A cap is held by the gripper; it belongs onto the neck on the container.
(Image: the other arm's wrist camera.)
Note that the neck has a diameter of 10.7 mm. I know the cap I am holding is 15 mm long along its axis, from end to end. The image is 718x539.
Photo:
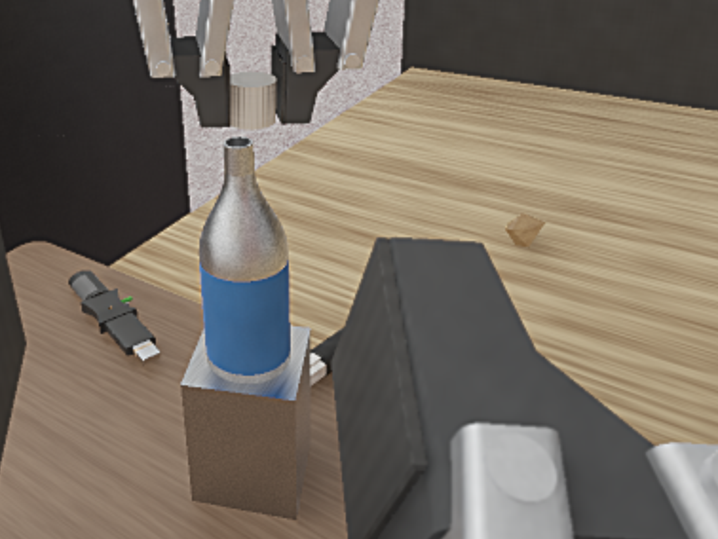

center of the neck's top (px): [238, 142]
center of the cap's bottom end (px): [250, 120]
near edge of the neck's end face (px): [238, 148]
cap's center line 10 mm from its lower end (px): [251, 92]
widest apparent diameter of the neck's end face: 31 px
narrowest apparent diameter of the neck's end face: 12 px
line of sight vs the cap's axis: 68.6°
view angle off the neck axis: 66.6°
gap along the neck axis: 8.5 mm
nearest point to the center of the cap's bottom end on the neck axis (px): [237, 119]
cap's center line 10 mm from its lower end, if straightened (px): [249, 92]
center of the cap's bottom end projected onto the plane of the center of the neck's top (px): [251, 143]
